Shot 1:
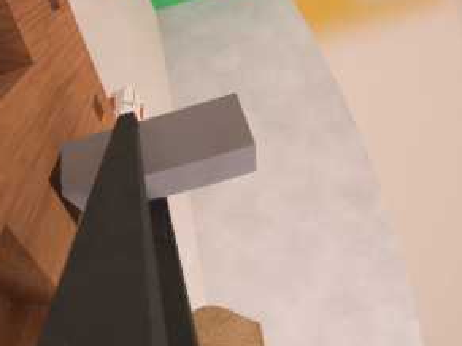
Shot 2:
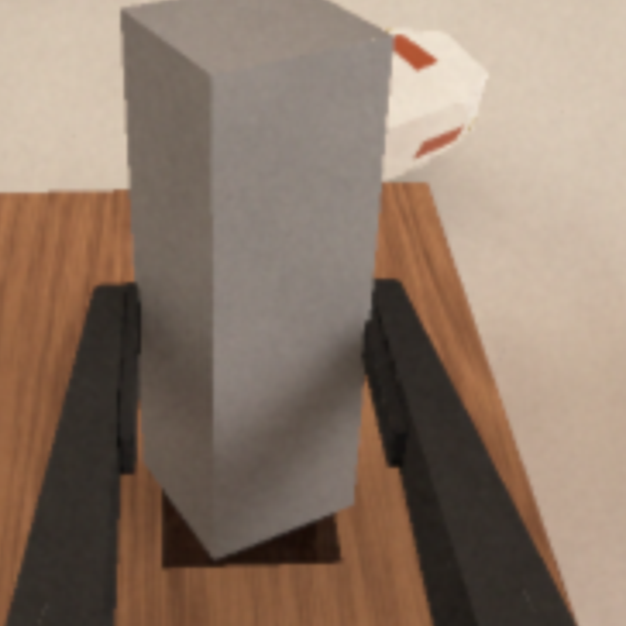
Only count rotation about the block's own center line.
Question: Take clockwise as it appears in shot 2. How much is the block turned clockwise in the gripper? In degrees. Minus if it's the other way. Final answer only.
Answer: -26
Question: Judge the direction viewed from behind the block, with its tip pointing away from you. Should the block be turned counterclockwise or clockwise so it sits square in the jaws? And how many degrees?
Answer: Clockwise, 26°
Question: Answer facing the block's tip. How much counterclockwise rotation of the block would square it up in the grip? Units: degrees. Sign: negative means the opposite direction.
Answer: 26
